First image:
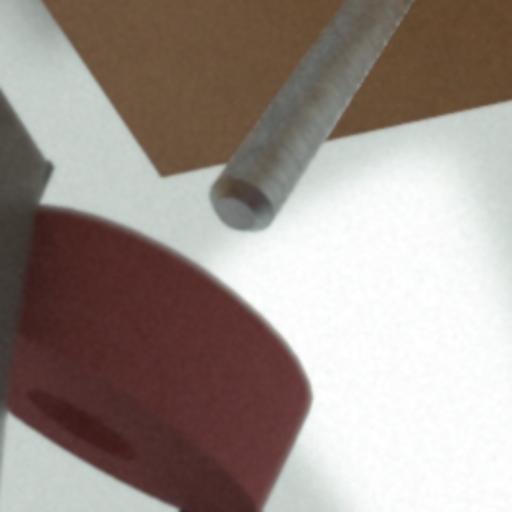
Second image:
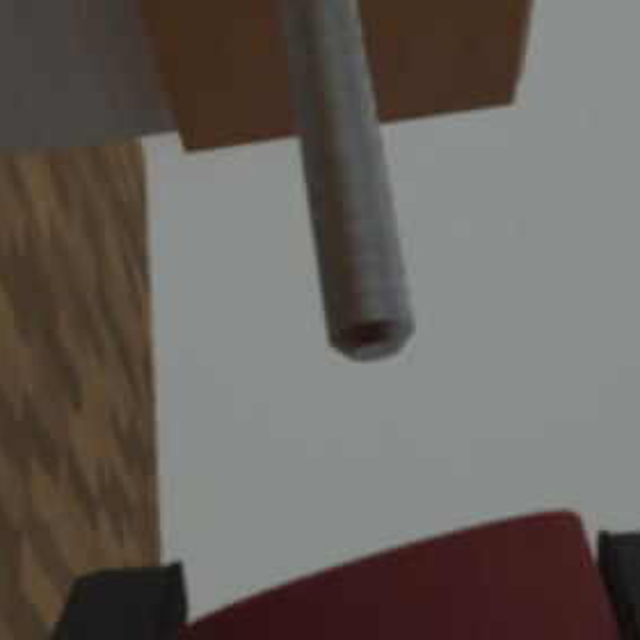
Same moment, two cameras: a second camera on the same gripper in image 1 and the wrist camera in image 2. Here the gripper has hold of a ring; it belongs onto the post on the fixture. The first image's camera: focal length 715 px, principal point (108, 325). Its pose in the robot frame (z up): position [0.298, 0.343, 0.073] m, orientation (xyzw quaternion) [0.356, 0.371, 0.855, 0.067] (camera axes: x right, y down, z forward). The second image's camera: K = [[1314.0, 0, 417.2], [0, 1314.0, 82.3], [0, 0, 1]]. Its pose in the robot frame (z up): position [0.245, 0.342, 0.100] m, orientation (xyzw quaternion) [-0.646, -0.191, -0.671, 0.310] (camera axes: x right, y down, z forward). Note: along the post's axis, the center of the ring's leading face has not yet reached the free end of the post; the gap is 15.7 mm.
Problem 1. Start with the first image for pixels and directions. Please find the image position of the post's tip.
(234, 215)
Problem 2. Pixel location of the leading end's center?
(142, 325)
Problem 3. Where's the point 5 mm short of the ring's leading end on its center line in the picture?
(111, 377)
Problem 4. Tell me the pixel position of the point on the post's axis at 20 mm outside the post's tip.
(120, 383)
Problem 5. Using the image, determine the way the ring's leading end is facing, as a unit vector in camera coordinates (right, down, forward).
[0.50, -0.80, 0.33]
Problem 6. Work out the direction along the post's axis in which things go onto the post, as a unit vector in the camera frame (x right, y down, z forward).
[0.52, -0.73, 0.44]
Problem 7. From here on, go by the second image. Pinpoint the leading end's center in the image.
(378, 576)
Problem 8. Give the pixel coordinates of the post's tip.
(374, 352)
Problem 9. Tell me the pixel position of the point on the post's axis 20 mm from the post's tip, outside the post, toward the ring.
(421, 639)
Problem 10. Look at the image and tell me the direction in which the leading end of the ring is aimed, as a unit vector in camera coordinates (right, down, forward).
[-0.28, -0.87, 0.41]
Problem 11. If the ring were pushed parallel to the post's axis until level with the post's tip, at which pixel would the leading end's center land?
(344, 352)
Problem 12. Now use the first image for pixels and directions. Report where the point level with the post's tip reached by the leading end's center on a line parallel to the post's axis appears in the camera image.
(232, 194)
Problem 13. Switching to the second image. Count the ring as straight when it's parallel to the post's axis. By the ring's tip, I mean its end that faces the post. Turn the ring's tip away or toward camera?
away
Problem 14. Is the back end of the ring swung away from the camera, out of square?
Yes
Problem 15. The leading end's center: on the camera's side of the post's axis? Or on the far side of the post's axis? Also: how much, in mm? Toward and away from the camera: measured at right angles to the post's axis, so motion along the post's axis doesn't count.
1 mm to the camera's side
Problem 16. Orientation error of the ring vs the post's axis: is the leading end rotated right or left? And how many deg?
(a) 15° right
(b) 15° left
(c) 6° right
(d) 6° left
d
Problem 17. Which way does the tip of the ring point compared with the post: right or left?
Left
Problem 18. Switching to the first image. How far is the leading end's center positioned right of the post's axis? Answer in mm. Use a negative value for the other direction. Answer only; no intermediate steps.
-1
